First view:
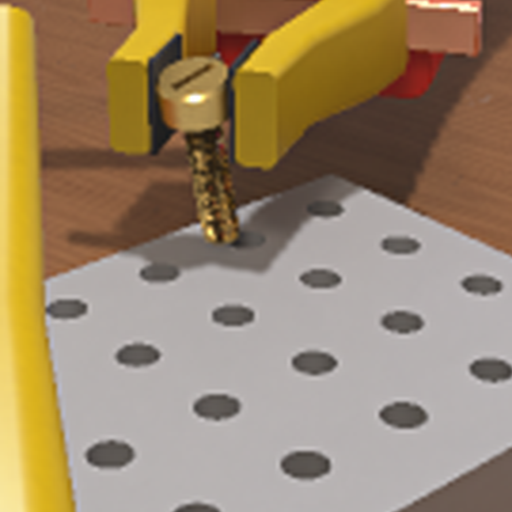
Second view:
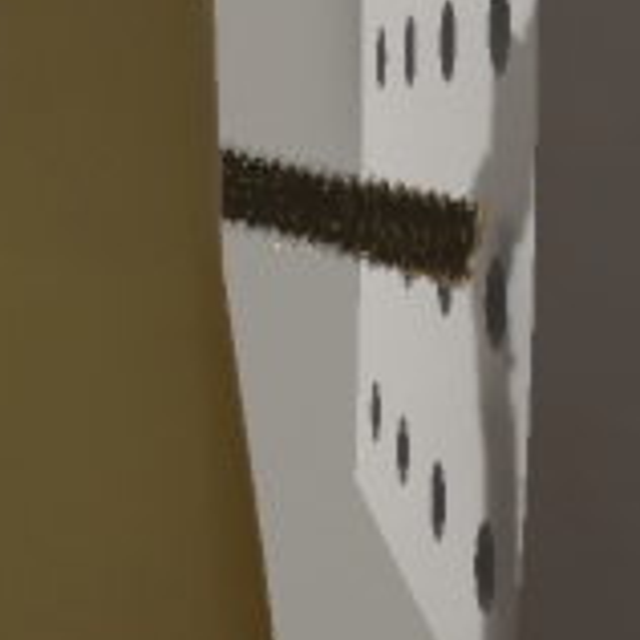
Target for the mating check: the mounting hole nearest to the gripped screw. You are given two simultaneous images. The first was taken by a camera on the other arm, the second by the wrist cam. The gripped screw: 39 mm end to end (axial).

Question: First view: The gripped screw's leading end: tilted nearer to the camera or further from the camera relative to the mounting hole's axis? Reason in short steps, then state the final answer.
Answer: If it were straight, the gripped screw would be seen about 64° from end-on
It's seen about 52° from end-on
Its tail end leans 64 - 52 = 12° nearer to the camera, so its leading end points further from the camera
Answer: Further
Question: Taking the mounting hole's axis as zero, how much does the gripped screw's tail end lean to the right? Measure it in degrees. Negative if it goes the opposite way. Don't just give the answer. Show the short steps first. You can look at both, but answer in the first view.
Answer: Leading end at (221, 233)
30 mm back along its center line: (200, 114)
If it were straight, that would be at (219, 98)
The difference has a component of 19.4 px to the left
At about 5.05 px/mm, that's 19.4 / 5.05 = 3.8 mm
Its tail end leans asin(3.8 / 30) = 7° that way, so its leading end points to the right
Answer: -7
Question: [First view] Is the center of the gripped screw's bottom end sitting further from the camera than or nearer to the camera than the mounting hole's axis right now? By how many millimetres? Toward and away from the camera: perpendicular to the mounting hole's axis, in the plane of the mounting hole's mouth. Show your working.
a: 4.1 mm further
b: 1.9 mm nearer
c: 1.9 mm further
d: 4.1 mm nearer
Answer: The first view: leading end at (221, 233), mounting hole at (245, 239)
The second view: leading end at (472, 246), mounting hole at (495, 304)
Let g be the gap along the axis, d the offset away from the first view's camera, and s the offset to the right in the first view
s ≈ -5.0 mm
In the first view it looks 1.3 mm out along the axis: 0.89 g + 0.45 d = 1.3
In the second view it looks -4.8 mm across the axis (down is positive): 0.74 d + 0.68 s = -4.8
Solving: g = 2.4 mm, d = -1.9 mm
Answer: b
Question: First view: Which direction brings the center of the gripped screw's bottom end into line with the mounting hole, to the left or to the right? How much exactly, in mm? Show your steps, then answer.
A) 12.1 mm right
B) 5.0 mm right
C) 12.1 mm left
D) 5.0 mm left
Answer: Leading end at (221, 233), mounting hole at (245, 239)
Gap along the axis ≈ 2.4 mm
Pushed straight in, it lands at (221, 244)
Its miss has a component of 24.0 px to the left
Scale that way ≈ 4.78 px/mm
Offset = 24.0 / 4.78 = 5.0 mm
Answer: B
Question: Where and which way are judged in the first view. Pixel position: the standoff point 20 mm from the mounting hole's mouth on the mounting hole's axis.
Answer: (245, 151)
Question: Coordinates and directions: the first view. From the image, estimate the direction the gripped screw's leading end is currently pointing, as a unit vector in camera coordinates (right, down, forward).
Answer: [0.24, 0.75, 0.61]
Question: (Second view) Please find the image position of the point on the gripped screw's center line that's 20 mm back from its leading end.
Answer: (234, 187)
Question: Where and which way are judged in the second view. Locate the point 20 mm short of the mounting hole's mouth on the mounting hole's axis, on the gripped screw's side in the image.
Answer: (255, 305)
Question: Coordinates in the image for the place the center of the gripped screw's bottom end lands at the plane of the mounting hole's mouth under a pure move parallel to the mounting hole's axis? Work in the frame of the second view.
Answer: (501, 246)
